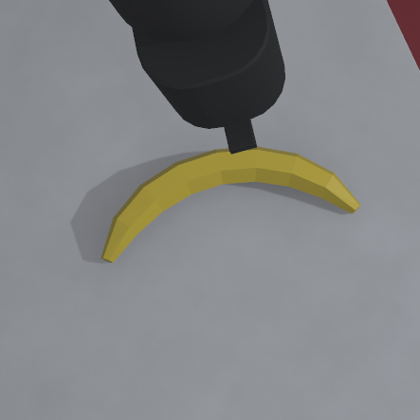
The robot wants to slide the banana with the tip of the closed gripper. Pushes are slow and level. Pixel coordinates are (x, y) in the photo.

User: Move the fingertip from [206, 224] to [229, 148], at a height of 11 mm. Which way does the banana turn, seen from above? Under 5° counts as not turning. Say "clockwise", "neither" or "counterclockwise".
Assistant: clockwise
